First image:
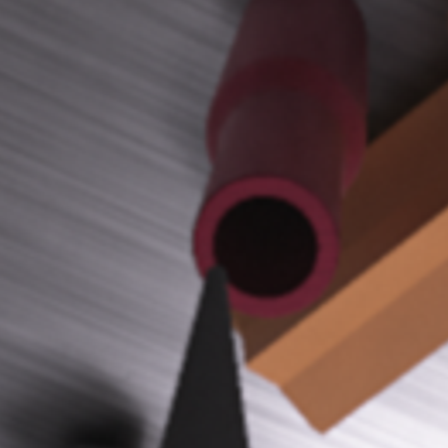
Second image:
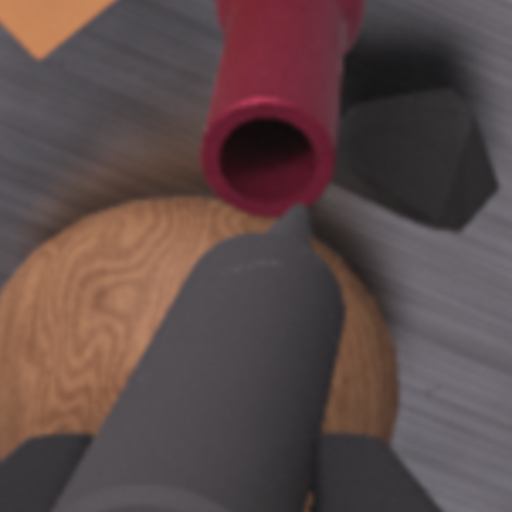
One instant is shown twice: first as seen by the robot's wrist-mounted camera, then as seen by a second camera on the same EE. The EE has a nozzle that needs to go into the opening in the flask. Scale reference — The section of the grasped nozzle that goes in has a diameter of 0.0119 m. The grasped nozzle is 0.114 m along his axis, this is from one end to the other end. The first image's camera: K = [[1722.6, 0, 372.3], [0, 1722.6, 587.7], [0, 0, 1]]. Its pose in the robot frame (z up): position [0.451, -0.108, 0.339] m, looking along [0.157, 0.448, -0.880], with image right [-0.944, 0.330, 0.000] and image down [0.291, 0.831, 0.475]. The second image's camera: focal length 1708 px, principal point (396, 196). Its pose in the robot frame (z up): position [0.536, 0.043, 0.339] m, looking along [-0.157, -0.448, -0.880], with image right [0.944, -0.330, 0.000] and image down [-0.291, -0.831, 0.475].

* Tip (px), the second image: (299, 212)
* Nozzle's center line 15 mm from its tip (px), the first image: (211, 350)
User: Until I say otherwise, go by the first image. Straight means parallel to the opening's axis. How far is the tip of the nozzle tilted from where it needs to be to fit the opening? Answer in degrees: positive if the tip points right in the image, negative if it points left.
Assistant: -5°
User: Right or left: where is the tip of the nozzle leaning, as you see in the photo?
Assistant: left
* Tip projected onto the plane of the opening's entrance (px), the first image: (224, 240)
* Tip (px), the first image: (215, 273)
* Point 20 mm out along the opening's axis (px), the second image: (257, 233)
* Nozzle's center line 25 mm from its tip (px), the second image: (281, 262)
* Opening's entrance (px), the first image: (265, 247)
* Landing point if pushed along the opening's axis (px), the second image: (304, 166)
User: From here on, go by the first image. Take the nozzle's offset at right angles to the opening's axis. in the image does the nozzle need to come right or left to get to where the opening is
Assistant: right
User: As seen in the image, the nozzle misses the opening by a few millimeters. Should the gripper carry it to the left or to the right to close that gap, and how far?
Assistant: To the right, 5 mm
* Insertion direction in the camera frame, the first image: [0.00, -0.47, 0.88]
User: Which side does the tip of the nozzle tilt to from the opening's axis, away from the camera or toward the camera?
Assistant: Toward
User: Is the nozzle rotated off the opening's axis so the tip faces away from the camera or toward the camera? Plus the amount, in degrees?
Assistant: Toward, 15°
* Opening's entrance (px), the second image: (267, 160)
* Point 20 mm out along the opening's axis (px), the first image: (255, 300)
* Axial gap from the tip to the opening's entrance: 13 mm
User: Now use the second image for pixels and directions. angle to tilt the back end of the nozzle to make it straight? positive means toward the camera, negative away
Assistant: -15°
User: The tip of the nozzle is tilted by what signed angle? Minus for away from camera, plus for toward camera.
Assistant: -15°
